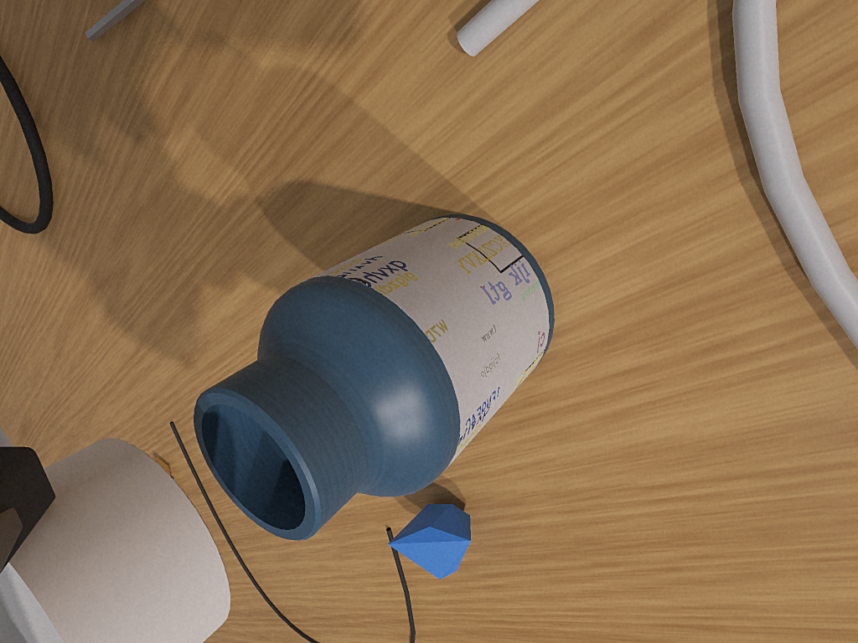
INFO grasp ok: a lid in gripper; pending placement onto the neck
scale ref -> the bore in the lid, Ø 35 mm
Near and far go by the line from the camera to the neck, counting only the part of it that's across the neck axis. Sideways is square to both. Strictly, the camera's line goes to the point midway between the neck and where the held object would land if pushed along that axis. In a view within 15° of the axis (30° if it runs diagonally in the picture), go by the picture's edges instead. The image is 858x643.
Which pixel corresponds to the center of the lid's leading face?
(156, 534)

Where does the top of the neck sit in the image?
(250, 468)

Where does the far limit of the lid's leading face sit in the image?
(126, 557)

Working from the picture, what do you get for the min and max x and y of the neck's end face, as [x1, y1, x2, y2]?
[193, 392, 315, 540]

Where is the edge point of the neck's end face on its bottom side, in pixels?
(303, 538)

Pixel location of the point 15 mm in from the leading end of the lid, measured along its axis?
(68, 595)

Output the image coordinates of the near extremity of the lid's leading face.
(195, 505)

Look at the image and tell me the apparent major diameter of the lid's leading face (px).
220

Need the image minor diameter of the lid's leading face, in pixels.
86

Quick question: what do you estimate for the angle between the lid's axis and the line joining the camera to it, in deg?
71

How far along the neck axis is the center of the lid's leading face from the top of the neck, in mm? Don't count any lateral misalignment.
16.8 mm

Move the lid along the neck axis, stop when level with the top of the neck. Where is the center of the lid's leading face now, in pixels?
(233, 476)

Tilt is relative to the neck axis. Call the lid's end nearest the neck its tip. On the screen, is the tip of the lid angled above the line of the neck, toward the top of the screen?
No

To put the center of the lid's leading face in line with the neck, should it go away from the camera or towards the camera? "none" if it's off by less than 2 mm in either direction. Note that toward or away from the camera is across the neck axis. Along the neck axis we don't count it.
towards

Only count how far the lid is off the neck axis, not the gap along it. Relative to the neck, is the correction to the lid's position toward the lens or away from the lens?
Toward the lens

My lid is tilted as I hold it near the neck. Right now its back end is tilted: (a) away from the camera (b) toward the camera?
b

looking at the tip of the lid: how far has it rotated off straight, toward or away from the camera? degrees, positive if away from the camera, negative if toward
+5°
